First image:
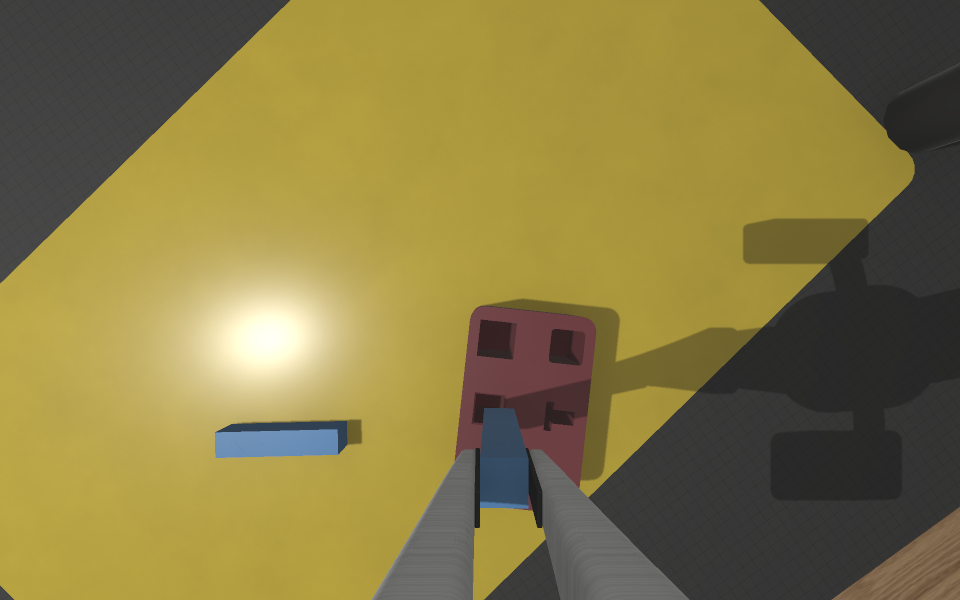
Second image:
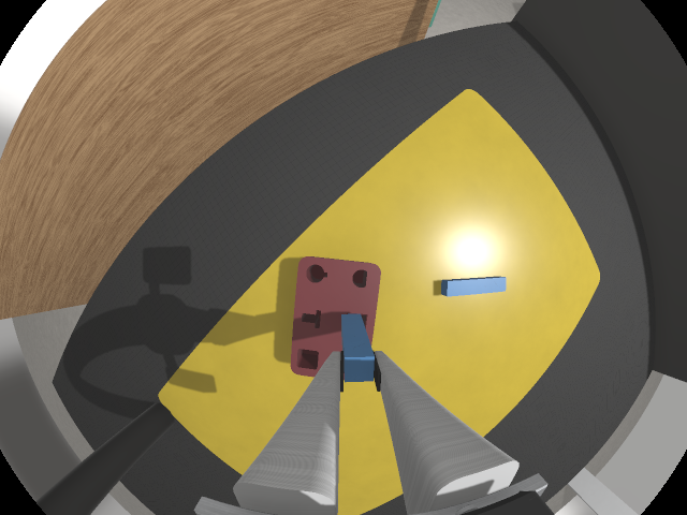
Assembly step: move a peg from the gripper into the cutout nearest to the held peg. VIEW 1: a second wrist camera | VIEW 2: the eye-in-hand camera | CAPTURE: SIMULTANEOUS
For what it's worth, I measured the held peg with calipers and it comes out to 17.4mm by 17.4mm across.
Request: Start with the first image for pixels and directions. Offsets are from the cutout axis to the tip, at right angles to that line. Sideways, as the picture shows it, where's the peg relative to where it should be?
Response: Too far right
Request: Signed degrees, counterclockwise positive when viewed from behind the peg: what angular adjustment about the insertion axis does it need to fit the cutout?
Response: -6
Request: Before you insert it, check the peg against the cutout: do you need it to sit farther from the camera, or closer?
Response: Closer
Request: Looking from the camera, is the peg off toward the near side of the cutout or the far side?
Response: Far side
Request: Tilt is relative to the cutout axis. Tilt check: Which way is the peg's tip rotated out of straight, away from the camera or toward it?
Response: The tip is rotated 5° away from the camera.
